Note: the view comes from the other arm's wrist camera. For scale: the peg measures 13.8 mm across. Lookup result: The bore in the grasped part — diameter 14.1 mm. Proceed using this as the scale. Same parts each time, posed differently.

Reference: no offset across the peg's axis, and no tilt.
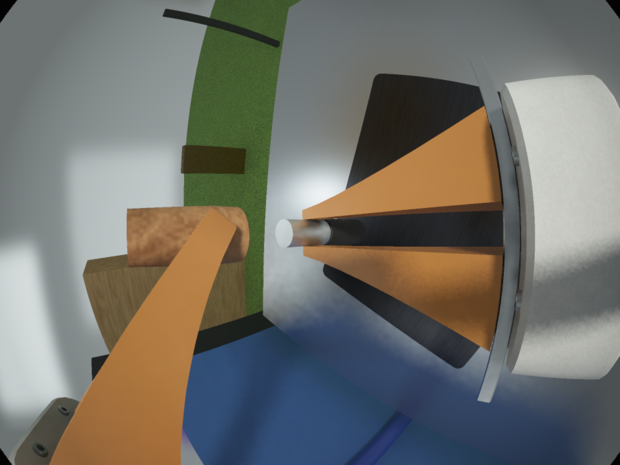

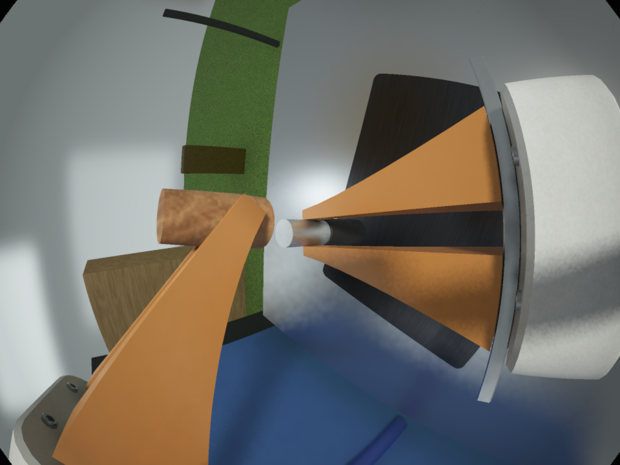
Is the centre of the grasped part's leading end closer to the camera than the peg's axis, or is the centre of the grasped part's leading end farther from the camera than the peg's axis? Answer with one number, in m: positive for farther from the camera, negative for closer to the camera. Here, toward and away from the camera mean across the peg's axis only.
0.0015

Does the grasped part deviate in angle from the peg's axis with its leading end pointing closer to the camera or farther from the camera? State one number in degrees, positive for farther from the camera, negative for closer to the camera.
0

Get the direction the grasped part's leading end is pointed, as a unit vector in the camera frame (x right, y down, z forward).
[0.71, 0.03, 0.70]

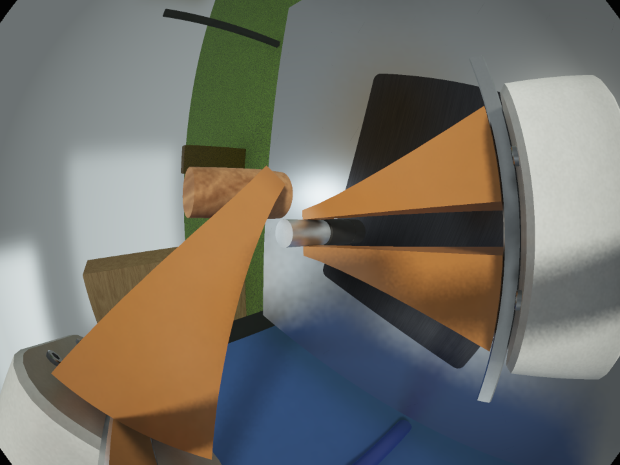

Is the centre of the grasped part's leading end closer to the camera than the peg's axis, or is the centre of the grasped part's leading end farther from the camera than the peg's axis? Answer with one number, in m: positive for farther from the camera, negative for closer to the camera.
0.0049

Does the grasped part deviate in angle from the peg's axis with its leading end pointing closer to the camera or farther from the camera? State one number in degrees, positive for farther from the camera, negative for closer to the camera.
0

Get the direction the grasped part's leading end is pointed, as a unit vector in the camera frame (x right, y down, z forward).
[0.72, -0.06, 0.69]

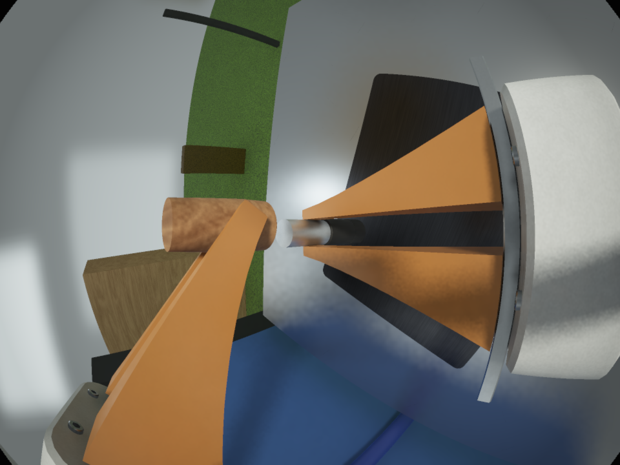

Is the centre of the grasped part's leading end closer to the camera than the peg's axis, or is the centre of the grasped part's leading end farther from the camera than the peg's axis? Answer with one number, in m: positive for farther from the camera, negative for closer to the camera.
0.0043

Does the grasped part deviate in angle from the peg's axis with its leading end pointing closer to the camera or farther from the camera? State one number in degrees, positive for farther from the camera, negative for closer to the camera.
3

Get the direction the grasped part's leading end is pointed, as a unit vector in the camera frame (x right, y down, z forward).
[0.68, -0.01, 0.74]
